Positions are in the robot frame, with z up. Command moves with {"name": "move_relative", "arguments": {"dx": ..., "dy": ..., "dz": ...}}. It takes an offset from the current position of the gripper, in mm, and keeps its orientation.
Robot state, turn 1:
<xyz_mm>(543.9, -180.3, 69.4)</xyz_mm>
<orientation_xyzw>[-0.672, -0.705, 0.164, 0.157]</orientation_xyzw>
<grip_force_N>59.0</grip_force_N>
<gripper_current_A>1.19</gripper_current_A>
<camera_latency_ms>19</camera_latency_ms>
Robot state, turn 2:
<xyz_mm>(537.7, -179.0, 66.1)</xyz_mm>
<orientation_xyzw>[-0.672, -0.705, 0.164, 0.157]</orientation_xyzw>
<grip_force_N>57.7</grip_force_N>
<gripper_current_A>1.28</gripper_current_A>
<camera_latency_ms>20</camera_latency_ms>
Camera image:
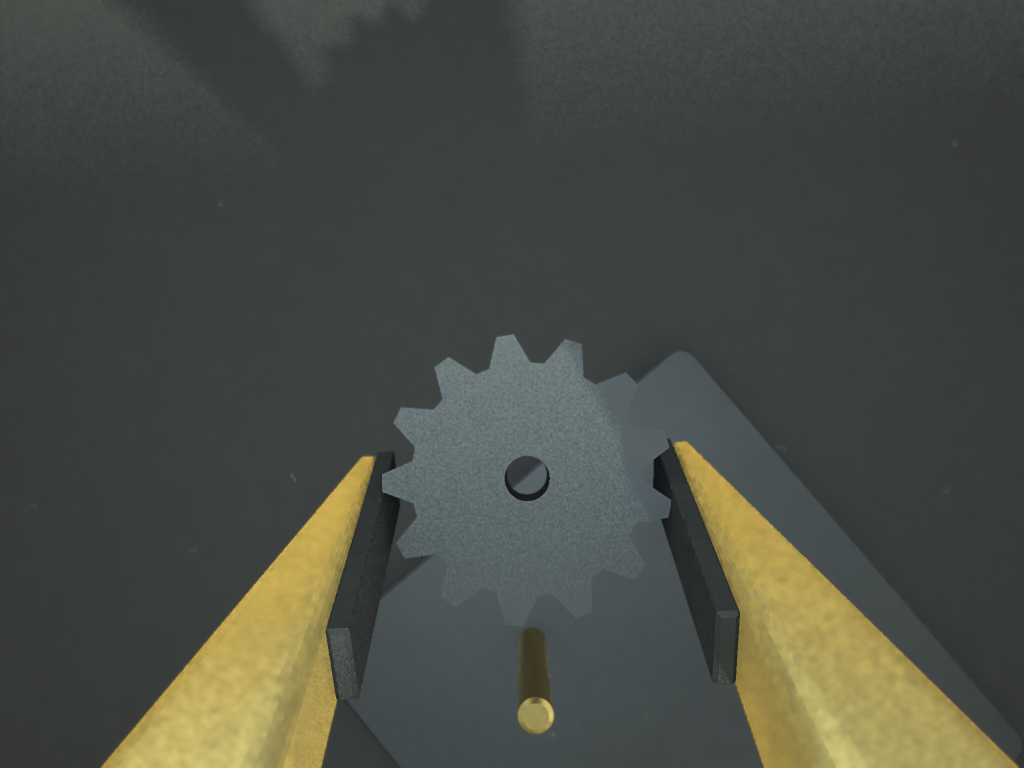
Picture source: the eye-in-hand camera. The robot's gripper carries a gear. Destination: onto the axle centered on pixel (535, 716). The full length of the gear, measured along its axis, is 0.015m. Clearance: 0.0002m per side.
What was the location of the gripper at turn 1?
(543.9, -180.3, 69.4)

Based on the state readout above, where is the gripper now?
(537.7, -179.0, 66.1)
